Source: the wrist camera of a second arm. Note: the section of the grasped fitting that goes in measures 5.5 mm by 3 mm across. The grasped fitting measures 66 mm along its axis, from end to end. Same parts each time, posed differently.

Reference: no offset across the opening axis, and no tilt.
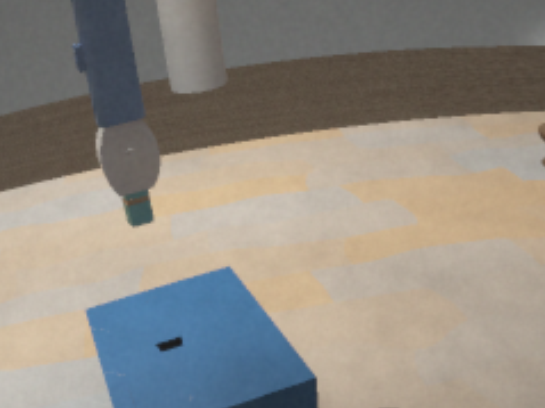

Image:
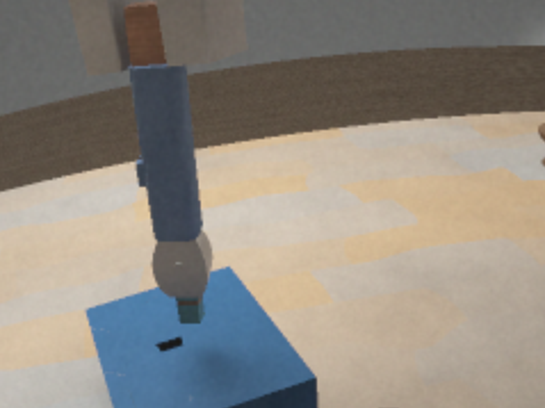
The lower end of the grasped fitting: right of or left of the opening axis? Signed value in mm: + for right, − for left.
6

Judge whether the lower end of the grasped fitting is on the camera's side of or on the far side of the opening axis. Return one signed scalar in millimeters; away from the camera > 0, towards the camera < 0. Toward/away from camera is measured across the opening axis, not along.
-3

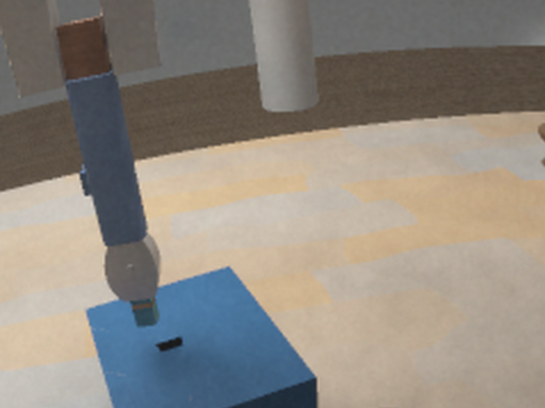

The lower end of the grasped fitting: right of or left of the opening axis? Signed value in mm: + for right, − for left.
-4

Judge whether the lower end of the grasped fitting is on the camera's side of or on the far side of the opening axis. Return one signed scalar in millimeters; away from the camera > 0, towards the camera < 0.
2

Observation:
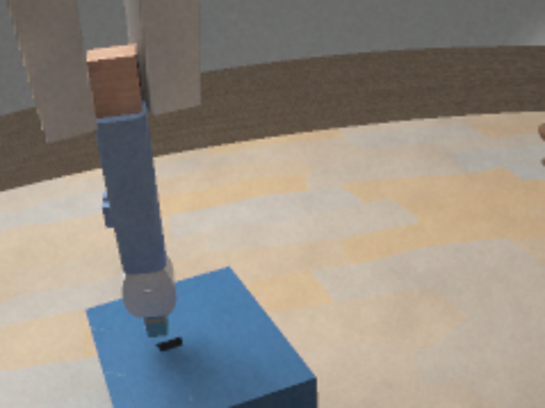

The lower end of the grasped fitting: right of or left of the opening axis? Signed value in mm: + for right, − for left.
-2

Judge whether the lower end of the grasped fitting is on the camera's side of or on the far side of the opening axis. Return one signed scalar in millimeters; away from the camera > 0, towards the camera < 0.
2

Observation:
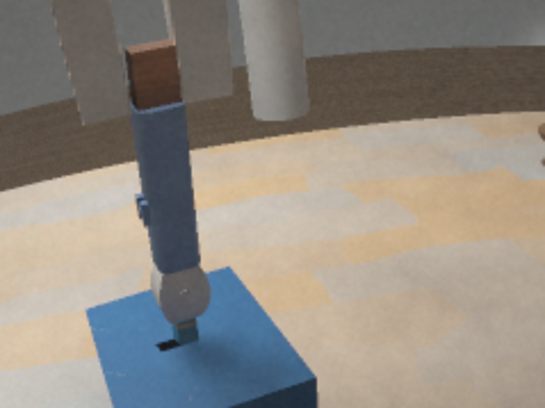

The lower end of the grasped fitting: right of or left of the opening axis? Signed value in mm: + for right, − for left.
4

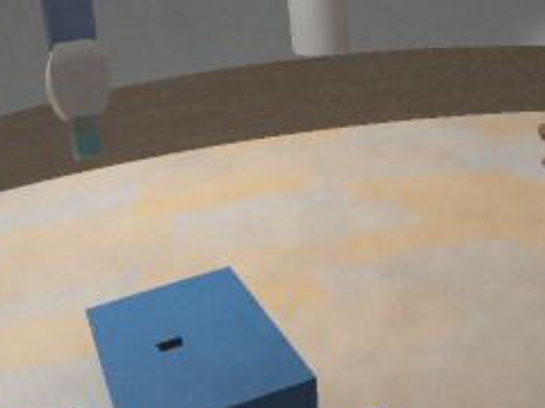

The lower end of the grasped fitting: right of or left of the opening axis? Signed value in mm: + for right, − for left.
-7

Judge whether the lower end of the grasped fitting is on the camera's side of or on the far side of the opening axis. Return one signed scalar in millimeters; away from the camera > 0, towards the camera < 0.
-2

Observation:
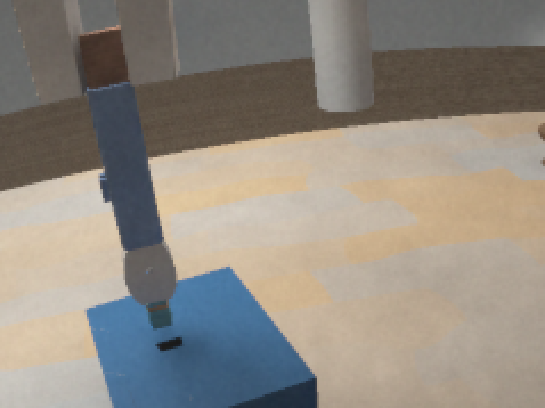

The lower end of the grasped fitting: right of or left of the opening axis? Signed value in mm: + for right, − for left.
-1

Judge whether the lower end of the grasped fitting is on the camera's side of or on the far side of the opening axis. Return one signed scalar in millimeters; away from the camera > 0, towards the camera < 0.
5
